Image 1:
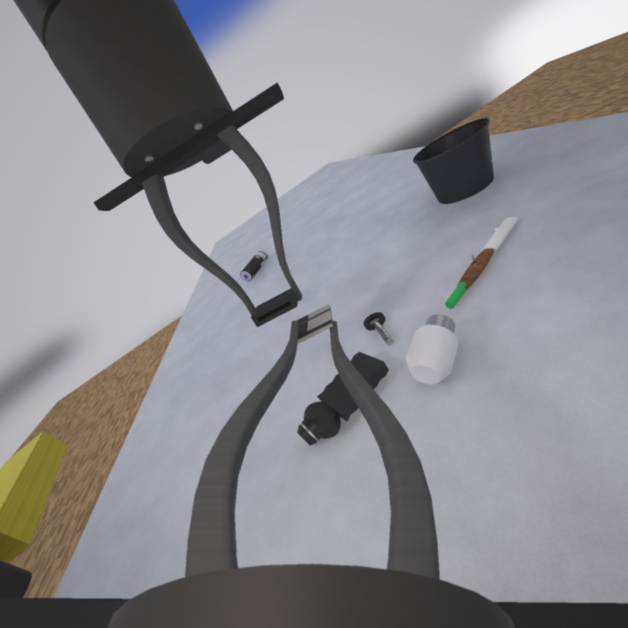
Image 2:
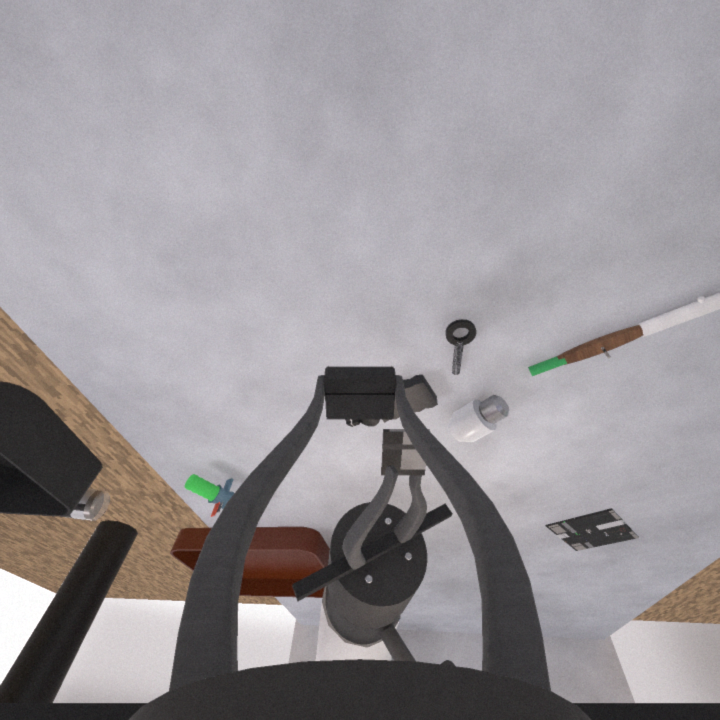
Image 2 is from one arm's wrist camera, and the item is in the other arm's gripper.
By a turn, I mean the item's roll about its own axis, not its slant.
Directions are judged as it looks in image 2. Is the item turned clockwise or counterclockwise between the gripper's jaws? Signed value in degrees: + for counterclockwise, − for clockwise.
-29
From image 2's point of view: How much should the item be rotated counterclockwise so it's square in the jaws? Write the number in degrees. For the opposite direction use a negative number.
29
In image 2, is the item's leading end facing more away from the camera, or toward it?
Toward
